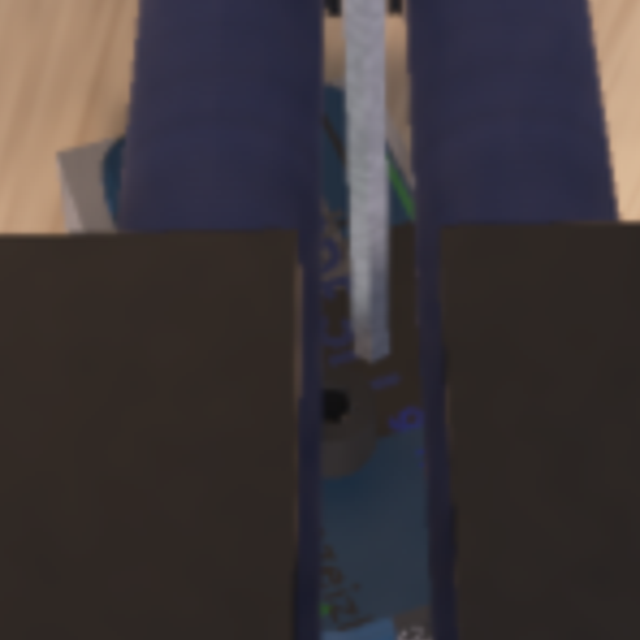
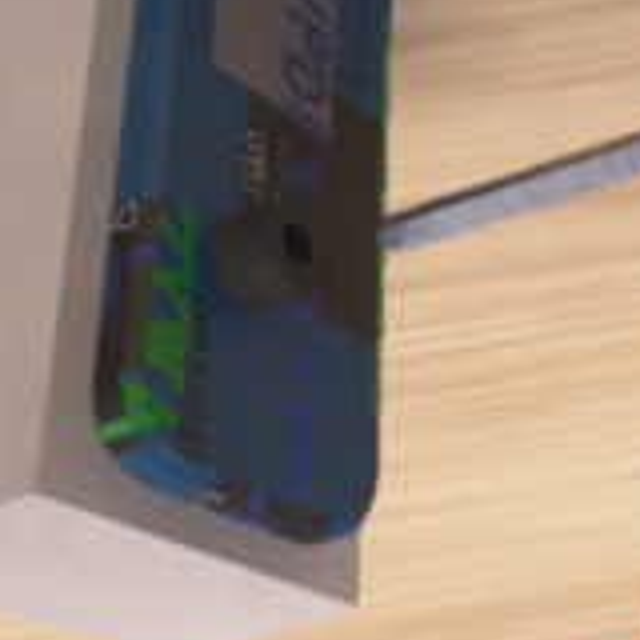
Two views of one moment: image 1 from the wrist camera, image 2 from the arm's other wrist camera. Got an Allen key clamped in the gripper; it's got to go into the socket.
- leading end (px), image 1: (371, 347)
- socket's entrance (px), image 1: (329, 402)
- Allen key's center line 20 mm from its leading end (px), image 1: (367, 188)
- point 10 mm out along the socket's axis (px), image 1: (328, 326)
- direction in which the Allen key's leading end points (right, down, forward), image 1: [0.01, 0.77, 0.64]
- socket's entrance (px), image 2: (302, 243)
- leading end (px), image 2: (387, 237)
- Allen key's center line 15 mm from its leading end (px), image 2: (551, 182)
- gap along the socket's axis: 5 mm
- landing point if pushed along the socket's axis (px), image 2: (336, 254)
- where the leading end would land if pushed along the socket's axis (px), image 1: (371, 382)
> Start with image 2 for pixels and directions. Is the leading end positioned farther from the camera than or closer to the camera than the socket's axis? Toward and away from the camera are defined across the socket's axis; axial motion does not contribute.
farther
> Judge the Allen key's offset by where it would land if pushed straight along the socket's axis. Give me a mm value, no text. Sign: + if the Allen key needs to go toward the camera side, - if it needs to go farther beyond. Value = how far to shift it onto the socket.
4
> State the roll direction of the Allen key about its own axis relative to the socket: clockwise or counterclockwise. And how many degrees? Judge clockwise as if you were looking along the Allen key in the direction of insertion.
Hard to tell from this view: probably between 39° clockwise and 9° clockwise. I'd look again from closer, or from another side.
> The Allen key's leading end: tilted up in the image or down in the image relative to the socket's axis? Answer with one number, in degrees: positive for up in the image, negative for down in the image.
0
